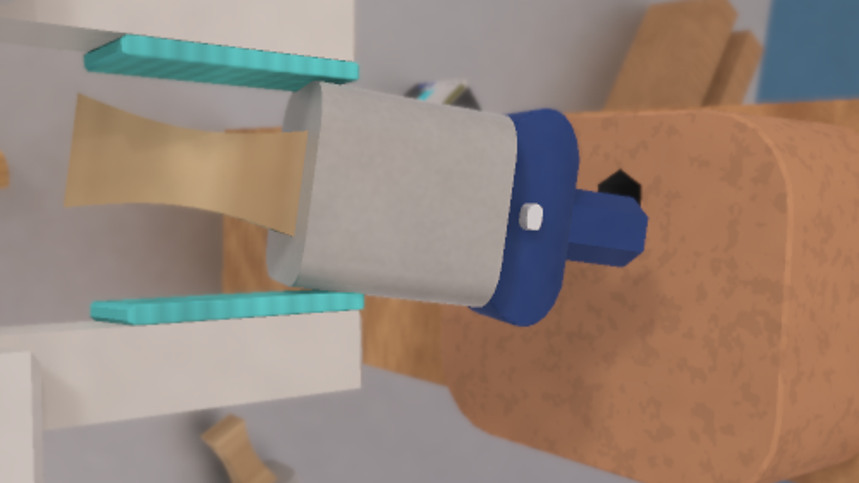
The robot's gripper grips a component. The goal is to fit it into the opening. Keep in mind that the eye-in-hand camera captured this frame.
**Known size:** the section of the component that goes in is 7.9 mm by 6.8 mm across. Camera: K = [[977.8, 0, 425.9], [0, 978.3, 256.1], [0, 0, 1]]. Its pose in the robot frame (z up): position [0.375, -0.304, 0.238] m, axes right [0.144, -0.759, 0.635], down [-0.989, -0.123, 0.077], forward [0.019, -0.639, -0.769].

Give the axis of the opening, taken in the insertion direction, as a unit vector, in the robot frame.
[0.15, -0.99, 0.00]

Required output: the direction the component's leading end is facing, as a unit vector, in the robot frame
[0.03, -0.94, 0.33]

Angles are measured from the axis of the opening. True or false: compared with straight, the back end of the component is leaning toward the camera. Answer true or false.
false

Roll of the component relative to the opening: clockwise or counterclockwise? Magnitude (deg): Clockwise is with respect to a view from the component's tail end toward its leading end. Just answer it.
1° clockwise

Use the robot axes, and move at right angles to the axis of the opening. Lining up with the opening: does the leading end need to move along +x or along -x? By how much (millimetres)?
3.3 mm +x

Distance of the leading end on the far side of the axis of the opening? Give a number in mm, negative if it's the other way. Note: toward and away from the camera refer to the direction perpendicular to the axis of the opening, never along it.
-11.2

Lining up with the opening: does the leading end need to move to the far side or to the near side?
far side

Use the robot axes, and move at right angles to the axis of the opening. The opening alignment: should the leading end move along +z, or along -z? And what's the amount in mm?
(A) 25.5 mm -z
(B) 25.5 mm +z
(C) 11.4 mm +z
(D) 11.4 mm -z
D
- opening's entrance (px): (618, 200)
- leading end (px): (630, 233)
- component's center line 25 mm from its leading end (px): (422, 202)
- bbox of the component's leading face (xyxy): [612, 200, 648, 266]
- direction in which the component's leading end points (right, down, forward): [0.93, 0.12, 0.35]
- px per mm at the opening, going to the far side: 6.1

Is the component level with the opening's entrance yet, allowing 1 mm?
no
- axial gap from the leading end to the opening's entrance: 11.6 mm
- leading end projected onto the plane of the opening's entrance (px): (692, 232)
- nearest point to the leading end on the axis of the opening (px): (556, 199)
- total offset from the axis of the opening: 11.9 mm
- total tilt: 21°
